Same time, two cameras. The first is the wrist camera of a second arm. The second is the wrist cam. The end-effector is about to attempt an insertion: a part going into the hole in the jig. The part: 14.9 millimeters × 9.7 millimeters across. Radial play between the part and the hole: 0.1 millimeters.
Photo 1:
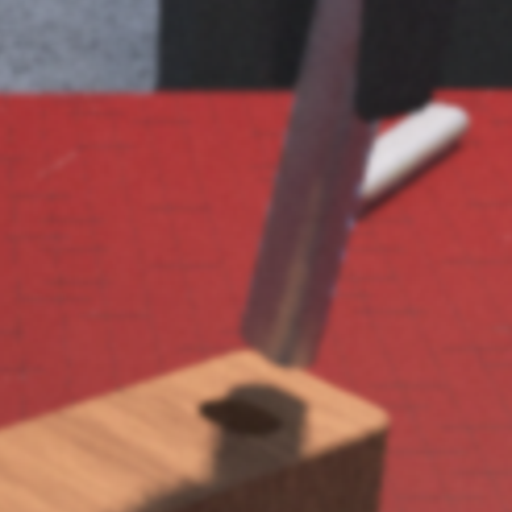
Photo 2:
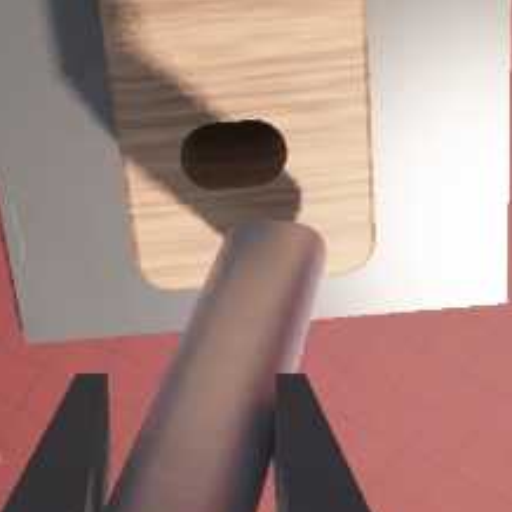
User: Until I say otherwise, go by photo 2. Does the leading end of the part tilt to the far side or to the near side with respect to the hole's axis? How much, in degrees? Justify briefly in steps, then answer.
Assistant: If it were straight, the part would be seen about 25° from end-on
It's seen about 27° from end-on
Its tail end leans 27 - 25 = 2° to the far side, so its leading end points to the near side
=> Near side, 2 degrees
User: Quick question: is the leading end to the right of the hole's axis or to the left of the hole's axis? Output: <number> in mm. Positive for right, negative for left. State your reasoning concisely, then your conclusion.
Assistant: Leading end at (274, 252), hole at (233, 155)
Gap along the axis ≈ 7.6 mm
Pushed straight in, it lands at (272, 230)
Its miss has a component of 33.9 px right
Scale that way ≈ 6.98 px/mm
Offset = 33.9 / 6.98 = 4.9 mm
=> 4.9
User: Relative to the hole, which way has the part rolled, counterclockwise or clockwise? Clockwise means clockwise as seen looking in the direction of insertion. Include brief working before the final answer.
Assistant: Across its leading end, its midline runs from (223, 247) to (326, 256)
Matched to the hole, that would run from (223, 252) to (326, 251)
So it's rolled about 6° clockwise
=> Clockwise
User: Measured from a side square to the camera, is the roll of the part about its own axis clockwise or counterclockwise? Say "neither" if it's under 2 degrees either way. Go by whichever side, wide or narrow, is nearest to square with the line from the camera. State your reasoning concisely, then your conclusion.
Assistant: Across its leading end, its midline runs from (223, 247) to (326, 256)
Square to the camera, that would run from (225, 234) to (324, 269)
So it's rolled about 17° counterclockwise
=> Counterclockwise
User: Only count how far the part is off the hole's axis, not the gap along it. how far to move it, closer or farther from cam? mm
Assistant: closer, 11.8 mm
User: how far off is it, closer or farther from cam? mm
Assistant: farther, 11.8 mm
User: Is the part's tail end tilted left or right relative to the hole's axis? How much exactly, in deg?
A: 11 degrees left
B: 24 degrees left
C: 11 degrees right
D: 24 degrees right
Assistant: A
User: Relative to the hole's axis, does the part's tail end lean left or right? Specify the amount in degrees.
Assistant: Left, 11 degrees
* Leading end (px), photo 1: (277, 344)
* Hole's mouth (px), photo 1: (239, 416)
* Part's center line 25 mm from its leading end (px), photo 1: (312, 207)
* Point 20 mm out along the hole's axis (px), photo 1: (247, 299)
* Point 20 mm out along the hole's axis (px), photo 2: (235, 210)
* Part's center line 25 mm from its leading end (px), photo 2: (243, 339)
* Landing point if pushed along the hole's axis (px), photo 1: (274, 387)
